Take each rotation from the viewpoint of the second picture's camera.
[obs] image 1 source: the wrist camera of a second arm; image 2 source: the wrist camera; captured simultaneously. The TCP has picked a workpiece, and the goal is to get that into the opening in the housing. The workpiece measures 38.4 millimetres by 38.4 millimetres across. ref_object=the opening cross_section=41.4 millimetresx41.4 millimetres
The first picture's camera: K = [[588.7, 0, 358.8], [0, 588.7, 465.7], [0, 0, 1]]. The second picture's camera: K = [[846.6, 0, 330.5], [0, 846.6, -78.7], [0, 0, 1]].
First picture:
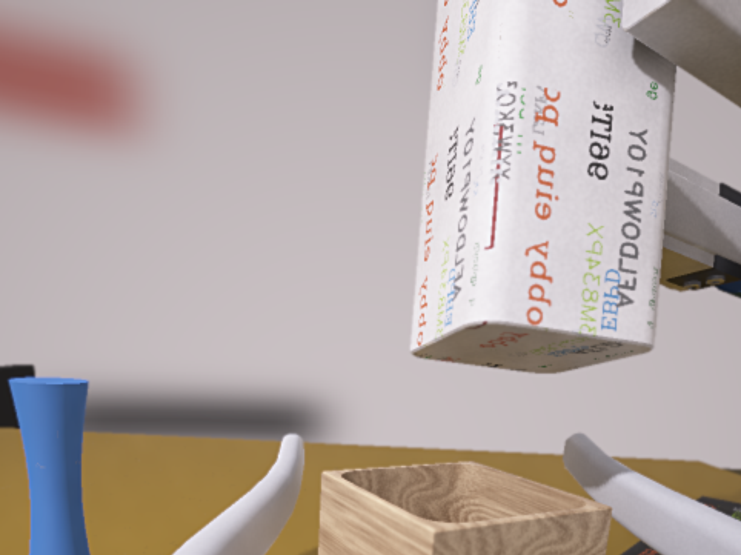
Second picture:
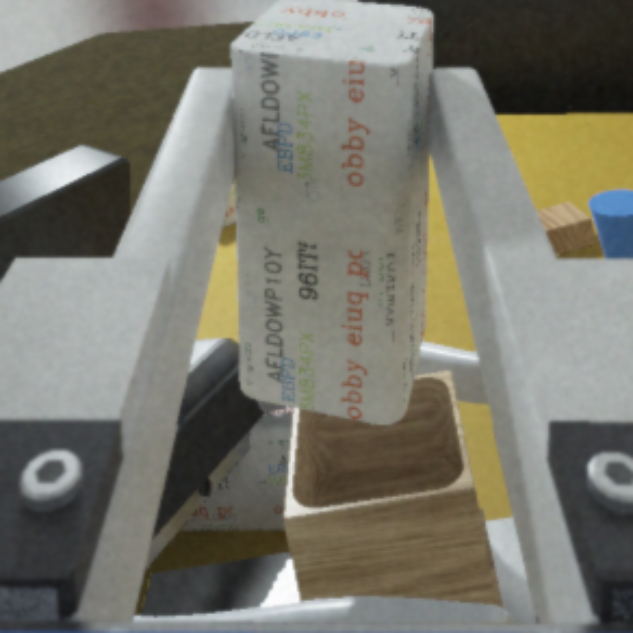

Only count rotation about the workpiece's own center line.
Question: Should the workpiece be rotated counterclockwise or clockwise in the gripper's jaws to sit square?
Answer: Counterclockwise
